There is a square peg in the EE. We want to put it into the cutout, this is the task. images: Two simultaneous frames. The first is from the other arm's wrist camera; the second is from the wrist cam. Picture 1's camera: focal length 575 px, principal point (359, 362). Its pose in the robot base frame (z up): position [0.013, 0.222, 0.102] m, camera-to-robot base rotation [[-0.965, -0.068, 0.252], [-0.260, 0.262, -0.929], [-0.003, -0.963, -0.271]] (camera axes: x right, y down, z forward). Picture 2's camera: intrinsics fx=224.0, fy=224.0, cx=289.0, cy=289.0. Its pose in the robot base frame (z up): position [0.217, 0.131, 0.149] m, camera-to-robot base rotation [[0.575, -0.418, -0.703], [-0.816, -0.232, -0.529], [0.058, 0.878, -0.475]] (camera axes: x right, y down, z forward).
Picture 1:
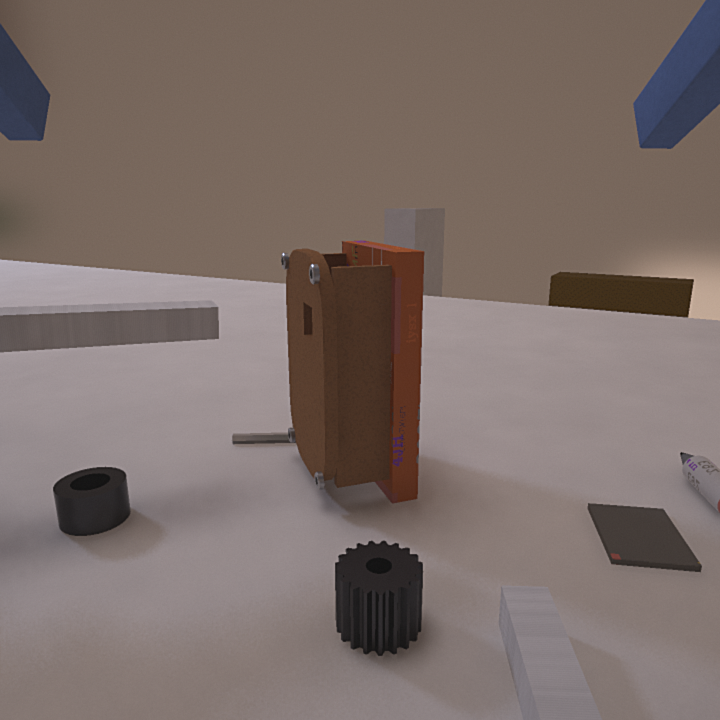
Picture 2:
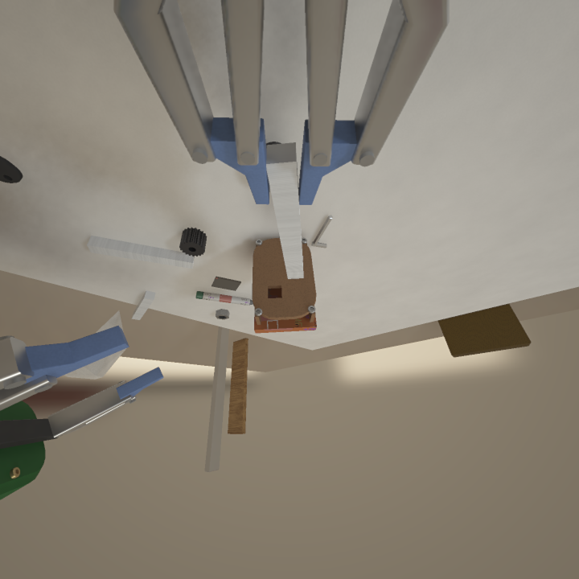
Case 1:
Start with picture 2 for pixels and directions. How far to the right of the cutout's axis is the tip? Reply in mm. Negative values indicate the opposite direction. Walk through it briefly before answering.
Tip at (295, 271), cutout at (274, 291)
Gap along the axis ≈ 28.8 mm
Pushed straight in, it lands at (294, 290)
Its miss has a component of 19.5 px to the right
Scale that way ≈ 1.21 px/mm
Offset = 19.5 / 1.21 = 16.1 mm
Answer: 16.1
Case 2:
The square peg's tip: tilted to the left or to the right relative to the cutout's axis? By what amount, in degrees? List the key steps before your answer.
Tip at (295, 271)
50 mm back along its center line: (289, 222)
If it were straight, that would be at (299, 219)
The difference has a component of 9.6 px to the left
At about 1.93 px/mm, that's 9.6 / 1.93 = 5.0 mm
Its rear end leans asin(5.0 / 50) = 6° that way, so its tip points to the right
Answer: right, 6 degrees
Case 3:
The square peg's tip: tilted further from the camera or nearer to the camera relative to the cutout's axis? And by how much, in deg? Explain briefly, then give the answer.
If it were straight, the square peg would be seen about 33° from end-on
It's seen about 30° from end-on
Its rear end leans 33 - 30 = 3° nearer to the camera, so its tip points further from the camera
Answer: further, 3 degrees
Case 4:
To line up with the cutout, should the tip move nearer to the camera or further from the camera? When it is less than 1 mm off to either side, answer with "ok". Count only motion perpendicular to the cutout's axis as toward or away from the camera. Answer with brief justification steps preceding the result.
Picture 2: tip at (295, 271), cutout at (274, 291)
Picture 1: tip at (215, 319), cutout at (307, 321)
Let g be the gap along the axis, d the offset away from picture 2's camera, and s the offset to the right in picture 2
s ≈ 16.2 mm
In picture 2 it looks 12.9 mm out along the axis: 0.47 g + 0.88 d - 0.08 s = 12.9
In picture 1 it looks 31.8 mm out along the axis: 0.97 g + 0.06 d + 0.23 s = 31.8
Solving: g = 28.9 mm, d = 0.7 mm
Answer: ok
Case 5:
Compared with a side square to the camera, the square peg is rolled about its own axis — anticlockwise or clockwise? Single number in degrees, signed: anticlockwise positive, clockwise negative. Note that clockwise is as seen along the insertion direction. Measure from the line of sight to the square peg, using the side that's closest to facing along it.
-5
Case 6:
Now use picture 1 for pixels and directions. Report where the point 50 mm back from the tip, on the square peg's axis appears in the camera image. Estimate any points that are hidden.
(52, 327)
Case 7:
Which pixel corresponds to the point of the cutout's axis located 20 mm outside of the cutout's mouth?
(248, 326)
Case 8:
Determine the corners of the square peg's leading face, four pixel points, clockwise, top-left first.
(211, 300), (218, 306), (219, 338), (212, 330)
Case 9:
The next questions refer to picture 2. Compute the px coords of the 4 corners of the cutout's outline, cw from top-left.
(267, 286), (281, 285), (282, 297), (267, 298)
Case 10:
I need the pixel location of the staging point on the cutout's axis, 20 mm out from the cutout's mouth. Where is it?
(273, 279)
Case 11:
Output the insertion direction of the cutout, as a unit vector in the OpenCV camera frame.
[-0.01, 0.48, 0.88]
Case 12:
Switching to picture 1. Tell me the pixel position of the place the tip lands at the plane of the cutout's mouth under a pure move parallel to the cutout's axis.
(296, 313)
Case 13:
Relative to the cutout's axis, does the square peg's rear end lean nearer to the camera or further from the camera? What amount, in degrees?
nearer, 6 degrees
